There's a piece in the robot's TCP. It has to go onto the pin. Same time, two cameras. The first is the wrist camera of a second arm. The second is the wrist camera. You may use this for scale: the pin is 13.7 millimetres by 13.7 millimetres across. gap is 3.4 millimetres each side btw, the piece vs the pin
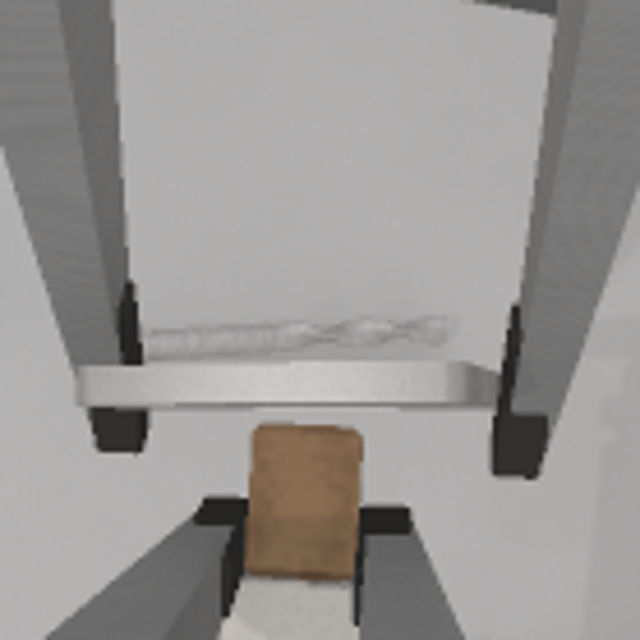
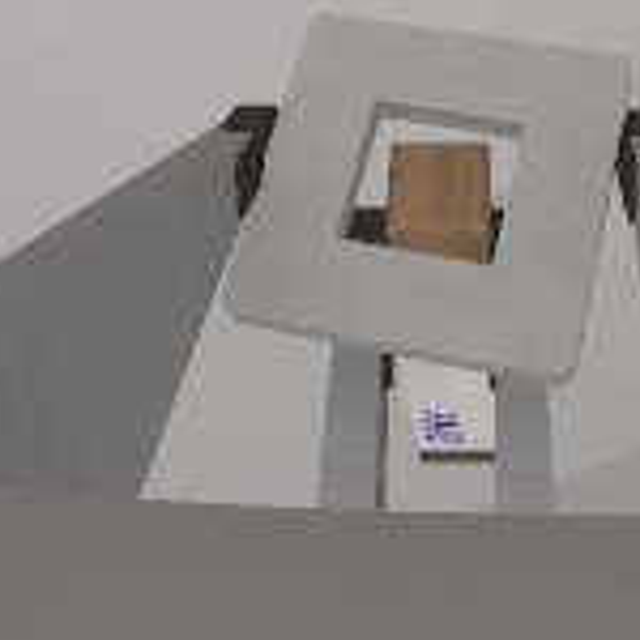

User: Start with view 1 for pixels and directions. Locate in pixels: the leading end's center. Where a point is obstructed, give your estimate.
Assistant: x=309, y=407

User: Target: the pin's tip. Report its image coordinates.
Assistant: x=310, y=426

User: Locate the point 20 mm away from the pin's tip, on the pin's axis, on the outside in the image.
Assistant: x=319, y=273

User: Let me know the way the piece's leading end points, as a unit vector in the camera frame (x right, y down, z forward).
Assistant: [0.00, 0.99, 0.11]

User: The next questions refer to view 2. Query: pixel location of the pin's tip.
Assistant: x=437, y=182

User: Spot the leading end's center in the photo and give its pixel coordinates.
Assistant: x=435, y=195

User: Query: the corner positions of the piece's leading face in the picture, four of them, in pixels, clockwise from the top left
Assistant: x=320, y=29, x=633, y=75, x=572, y=389, x=226, y=321

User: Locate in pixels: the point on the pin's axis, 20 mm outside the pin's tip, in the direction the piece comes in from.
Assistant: x=429, y=102

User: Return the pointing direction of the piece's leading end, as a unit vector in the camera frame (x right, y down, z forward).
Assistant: [0.04, 0.48, 0.88]

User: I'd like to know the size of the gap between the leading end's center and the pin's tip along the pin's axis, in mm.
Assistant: 2 mm

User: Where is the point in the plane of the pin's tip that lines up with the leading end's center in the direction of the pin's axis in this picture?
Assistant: x=436, y=203

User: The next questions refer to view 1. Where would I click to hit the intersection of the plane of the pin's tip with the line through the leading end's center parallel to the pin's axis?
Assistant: x=308, y=425

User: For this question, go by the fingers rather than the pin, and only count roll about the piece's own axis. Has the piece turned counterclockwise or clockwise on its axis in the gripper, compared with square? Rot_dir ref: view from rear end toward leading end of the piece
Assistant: Clockwise

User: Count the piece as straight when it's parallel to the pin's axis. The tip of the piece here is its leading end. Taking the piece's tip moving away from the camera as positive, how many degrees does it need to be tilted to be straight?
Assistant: -3°

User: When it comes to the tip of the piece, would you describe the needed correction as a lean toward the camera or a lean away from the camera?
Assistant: Toward

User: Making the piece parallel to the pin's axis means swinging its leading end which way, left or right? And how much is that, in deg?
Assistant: Left, 3 degrees

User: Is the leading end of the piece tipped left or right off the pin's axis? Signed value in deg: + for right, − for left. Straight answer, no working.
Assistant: 3

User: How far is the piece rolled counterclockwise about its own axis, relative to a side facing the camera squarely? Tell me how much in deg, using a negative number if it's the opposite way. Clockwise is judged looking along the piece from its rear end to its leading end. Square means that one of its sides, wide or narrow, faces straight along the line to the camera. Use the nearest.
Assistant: -14

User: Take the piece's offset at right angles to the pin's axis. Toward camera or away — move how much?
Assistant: 3 mm away from the camera.

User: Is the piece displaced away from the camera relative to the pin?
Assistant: No

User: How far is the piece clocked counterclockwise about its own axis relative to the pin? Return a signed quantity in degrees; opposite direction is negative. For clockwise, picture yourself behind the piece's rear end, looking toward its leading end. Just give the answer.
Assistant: -11

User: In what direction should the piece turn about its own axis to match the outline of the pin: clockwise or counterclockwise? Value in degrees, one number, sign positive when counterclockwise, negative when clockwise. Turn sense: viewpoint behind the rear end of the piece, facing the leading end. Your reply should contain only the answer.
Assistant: 11

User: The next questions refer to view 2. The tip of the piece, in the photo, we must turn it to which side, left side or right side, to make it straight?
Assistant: left
